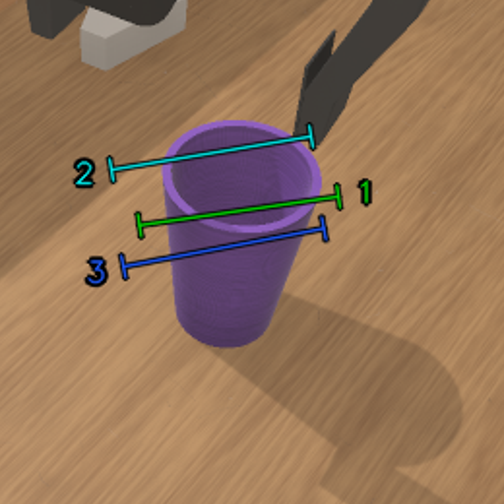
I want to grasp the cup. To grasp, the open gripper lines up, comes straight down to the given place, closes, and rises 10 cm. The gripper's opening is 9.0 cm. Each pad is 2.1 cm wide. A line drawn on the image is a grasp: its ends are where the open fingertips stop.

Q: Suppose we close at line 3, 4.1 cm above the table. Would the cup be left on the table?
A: No.
